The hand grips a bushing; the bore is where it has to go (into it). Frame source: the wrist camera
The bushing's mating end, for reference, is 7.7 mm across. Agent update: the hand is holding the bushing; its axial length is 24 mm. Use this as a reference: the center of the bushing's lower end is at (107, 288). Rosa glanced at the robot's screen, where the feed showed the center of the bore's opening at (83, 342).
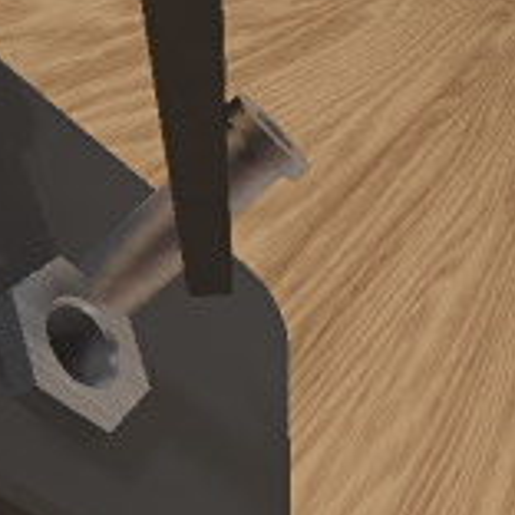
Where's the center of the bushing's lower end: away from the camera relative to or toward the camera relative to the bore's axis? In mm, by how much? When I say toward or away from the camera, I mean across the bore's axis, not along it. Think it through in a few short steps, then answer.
Leading end at (107, 288), bore at (83, 342)
Gap along the axis ≈ 3.1 mm
Pushed straight in, it lands at (86, 300)
Its miss has a component of 23.7 px away from the camera
Scale that way ≈ 5.81 px/mm
Offset = 23.7 / 5.81 = 4.1 mm
Final answer: away, 4.1 mm
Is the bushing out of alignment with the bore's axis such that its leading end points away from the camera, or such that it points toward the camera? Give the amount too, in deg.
toward, 15 degrees
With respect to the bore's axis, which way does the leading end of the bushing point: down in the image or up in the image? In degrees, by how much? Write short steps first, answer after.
Leading end at (107, 288)
20 mm back along its center line: (246, 156)
If it were straight, that would be at (256, 199)
The difference has a component of 43.8 px up in the image
At about 10.33 px/mm, that's 43.8 / 10.33 = 4.2 mm
Its tail end leans asin(4.2 / 20) = 12° that way, so its leading end points down in the image
Final answer: down, 12 degrees
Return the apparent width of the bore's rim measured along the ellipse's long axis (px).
89 px
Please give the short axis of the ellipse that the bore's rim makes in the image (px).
54 px
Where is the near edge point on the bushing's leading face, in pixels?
(94, 292)
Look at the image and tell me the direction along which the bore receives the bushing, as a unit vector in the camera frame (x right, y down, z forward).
[-0.77, 0.45, 0.45]
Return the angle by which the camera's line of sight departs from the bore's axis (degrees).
52 degrees
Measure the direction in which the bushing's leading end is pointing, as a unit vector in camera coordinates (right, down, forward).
[-0.72, 0.67, 0.19]
